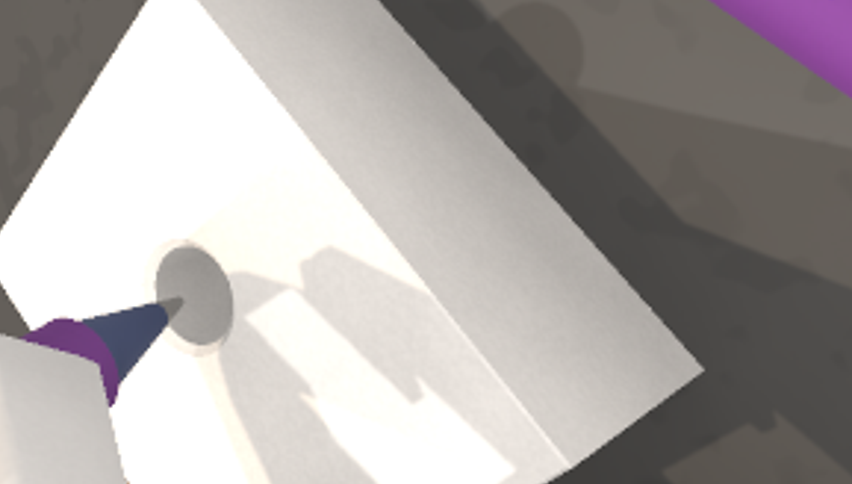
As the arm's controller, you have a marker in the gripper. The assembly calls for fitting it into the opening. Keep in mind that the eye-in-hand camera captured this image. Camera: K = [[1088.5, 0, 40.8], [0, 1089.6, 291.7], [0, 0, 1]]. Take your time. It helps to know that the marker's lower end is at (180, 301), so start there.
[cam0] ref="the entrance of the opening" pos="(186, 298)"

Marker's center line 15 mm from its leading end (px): (110, 345)
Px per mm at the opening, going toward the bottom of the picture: 7.7
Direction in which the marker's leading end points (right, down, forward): [0.65, -0.35, 0.68]
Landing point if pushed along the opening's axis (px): (185, 299)
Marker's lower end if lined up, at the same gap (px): (180, 300)
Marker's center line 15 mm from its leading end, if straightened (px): (97, 330)
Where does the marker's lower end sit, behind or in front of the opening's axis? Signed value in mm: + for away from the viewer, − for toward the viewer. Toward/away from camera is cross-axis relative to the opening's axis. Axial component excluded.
0.2
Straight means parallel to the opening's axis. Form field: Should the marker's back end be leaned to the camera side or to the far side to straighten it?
The back end should be leaned 4.2° to the far side.
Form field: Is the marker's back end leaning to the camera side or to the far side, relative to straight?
The back end leans 4.2° to the camera side.
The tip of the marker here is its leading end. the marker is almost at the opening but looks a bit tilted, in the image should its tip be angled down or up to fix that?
its tip should be angled down.
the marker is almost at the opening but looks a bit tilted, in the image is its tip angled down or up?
its tip is angled up.
